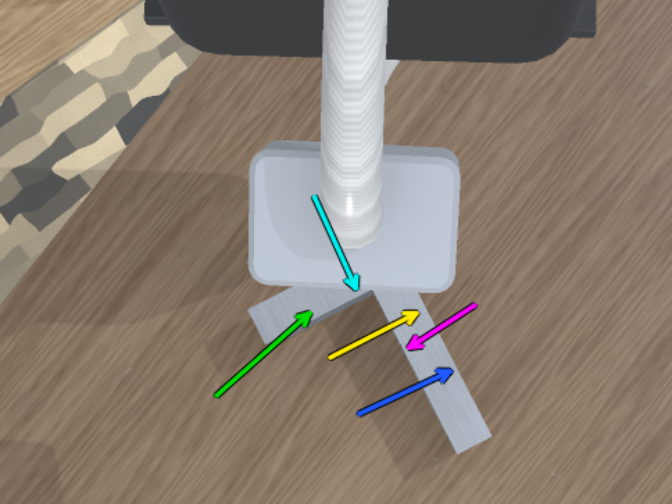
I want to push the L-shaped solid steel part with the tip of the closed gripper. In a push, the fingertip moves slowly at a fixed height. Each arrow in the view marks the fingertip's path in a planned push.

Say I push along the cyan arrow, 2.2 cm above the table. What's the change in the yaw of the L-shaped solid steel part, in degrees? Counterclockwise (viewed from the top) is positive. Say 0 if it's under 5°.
0
